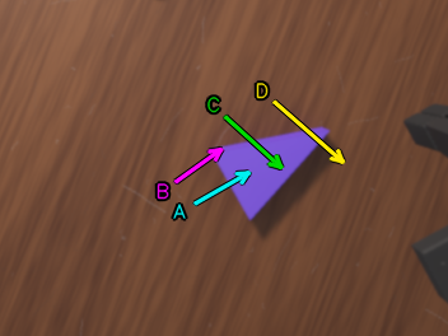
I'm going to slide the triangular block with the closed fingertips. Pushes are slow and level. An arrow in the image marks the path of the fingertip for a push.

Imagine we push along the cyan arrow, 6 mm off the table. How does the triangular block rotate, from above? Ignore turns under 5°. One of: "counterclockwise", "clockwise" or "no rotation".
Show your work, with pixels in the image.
The push goes from [195, 203] to [248, 173].
In the image, it goes mostly right.
The center of mass is at [261, 165].
The push's line passes through the center of mass.
Pushing right, through the center of mass, slides it with almost no turn.
Answer: no rotation
